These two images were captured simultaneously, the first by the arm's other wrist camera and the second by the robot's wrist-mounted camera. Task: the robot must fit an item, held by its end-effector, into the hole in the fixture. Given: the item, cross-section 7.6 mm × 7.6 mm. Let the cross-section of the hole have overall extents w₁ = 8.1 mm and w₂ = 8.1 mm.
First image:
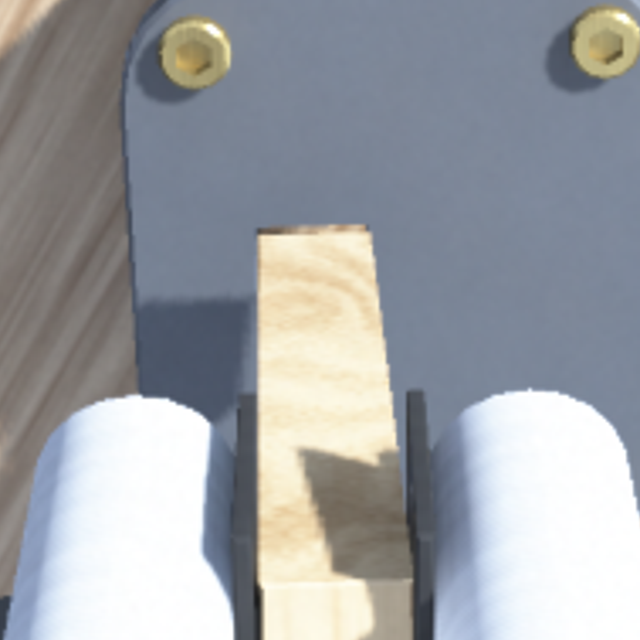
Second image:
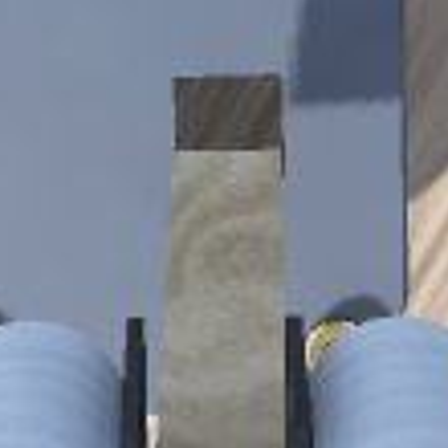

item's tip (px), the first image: (315, 285)
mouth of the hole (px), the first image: (311, 276)
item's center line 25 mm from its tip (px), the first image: (323, 424)
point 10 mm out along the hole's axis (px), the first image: (311, 342)
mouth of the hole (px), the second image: (229, 127)
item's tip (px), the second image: (227, 196)
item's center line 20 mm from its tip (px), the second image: (224, 342)
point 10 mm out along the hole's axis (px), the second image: (231, 175)
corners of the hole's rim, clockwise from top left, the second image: (173, 77), (282, 73), (285, 176), (177, 180)
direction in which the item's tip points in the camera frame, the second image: [0.04, -0.40, 0.92]
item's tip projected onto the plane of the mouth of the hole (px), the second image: (226, 162)
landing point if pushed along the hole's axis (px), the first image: (315, 242)
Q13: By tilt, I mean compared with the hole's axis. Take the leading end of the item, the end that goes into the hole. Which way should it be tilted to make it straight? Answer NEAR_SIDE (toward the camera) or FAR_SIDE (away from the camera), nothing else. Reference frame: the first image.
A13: NEAR_SIDE
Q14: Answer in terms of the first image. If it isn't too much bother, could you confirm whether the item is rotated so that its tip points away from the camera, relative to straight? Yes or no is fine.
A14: Yes
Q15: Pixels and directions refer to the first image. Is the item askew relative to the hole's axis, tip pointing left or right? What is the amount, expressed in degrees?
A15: 1° left
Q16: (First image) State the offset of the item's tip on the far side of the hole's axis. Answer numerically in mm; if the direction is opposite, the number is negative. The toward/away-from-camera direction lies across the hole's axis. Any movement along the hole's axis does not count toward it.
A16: -3
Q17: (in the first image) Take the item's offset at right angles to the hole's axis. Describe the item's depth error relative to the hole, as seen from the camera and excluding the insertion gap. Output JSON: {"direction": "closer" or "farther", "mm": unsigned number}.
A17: {"direction": "closer", "mm": 3}
